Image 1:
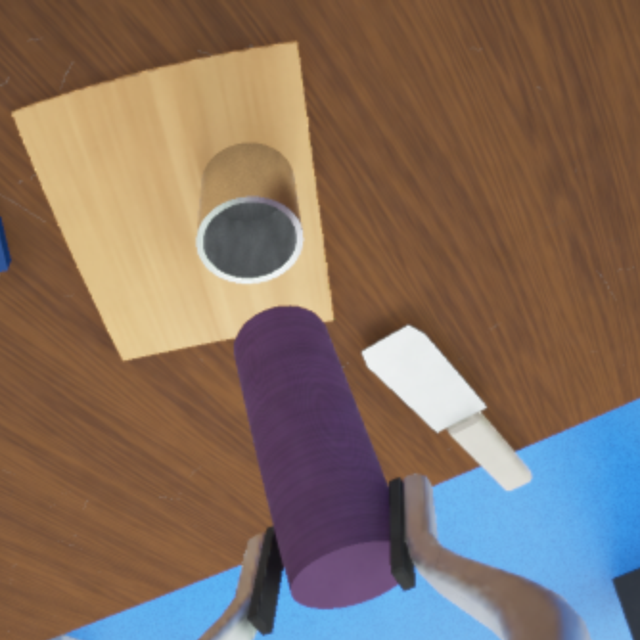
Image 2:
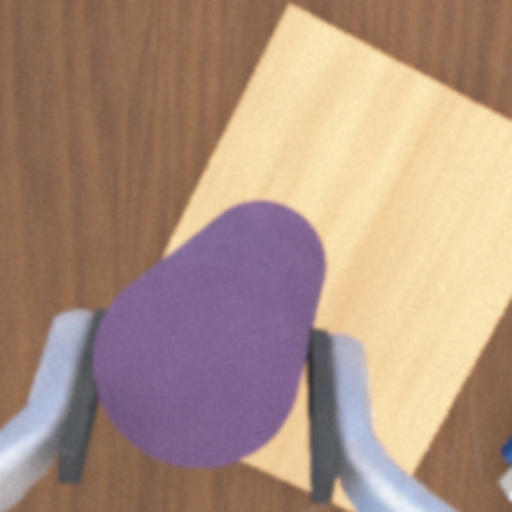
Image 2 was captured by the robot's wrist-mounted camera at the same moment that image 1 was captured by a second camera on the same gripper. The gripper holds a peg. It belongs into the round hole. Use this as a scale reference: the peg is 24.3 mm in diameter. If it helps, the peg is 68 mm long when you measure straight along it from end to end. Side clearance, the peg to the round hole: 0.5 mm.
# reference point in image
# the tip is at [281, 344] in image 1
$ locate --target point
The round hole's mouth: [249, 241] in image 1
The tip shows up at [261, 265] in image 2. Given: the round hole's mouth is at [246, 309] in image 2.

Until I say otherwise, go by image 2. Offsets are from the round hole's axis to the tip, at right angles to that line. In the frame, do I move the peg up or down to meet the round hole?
down
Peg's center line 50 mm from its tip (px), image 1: [329, 502]
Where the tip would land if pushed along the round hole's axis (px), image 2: [257, 241]
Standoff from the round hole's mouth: 27 mm
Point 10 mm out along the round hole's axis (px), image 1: [250, 264]
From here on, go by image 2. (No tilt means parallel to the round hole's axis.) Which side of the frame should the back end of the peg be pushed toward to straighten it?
Right
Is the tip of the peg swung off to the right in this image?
Yes.
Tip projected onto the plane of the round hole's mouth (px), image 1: [274, 279]
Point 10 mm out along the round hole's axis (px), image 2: [246, 320]
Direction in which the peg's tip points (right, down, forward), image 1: [-0.30, -0.76, 0.58]
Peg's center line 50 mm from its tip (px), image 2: [219, 330]
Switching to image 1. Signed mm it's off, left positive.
-6 mm
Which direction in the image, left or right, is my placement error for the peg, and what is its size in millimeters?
Right, 6 mm
